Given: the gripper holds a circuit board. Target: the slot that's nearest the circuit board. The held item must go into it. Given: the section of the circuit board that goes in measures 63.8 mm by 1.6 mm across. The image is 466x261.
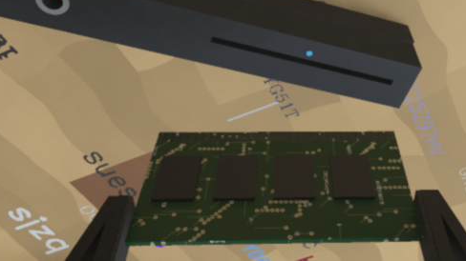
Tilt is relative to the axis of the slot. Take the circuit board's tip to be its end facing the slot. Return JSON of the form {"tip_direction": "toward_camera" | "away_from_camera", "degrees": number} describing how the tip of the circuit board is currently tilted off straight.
{"tip_direction": "away_from_camera", "degrees": 3}

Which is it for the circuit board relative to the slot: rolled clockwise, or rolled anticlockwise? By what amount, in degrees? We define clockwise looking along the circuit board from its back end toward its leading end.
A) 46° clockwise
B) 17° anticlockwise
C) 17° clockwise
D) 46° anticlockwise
B

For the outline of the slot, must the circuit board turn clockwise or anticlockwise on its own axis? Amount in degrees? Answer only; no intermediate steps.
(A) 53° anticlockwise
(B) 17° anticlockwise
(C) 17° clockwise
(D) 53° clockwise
C

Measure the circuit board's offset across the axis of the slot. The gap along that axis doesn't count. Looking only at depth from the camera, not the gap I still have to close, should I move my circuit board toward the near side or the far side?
Toward the far side.

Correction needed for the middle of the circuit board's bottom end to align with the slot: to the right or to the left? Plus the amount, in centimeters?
right, 0.9 cm

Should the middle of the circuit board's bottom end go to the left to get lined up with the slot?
no
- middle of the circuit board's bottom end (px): [278, 133]
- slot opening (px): [305, 61]
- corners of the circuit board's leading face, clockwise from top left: [163, 131], [389, 130], [389, 135], [164, 136]
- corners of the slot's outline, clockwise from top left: [213, 36], [392, 80], [389, 85], [211, 42]
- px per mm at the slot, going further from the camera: 2.3
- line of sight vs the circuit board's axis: 42°
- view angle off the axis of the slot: 38°
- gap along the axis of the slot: 3.6 cm
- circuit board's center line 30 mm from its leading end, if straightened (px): [277, 232]
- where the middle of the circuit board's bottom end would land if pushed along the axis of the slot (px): [278, 53]
